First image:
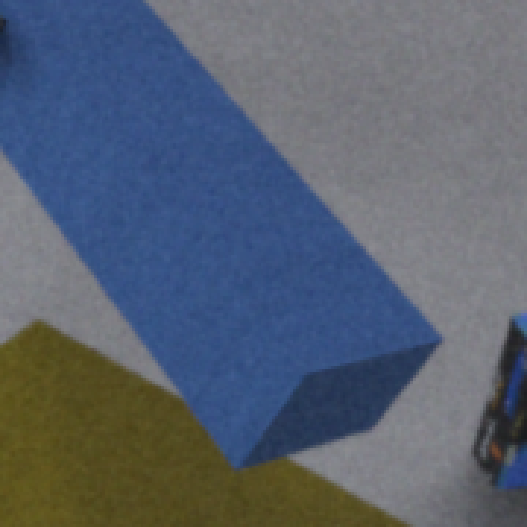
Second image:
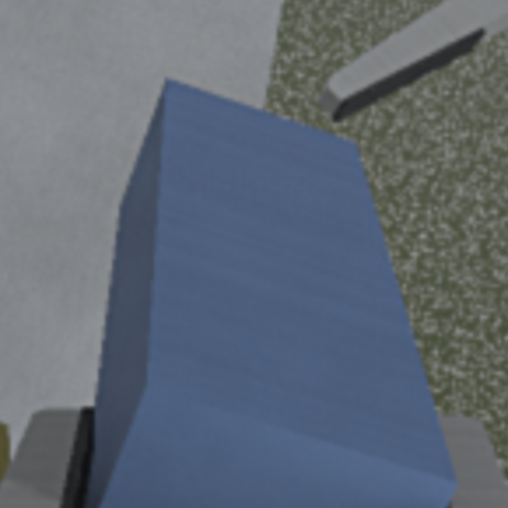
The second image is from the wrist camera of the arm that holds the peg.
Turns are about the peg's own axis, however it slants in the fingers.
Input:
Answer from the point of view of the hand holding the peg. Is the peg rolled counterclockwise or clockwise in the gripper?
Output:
Clockwise
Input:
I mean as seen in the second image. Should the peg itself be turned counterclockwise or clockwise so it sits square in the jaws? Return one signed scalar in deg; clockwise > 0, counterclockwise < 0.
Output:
-19.3
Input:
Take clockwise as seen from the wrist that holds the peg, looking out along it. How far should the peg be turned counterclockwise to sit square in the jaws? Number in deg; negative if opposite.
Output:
19.3
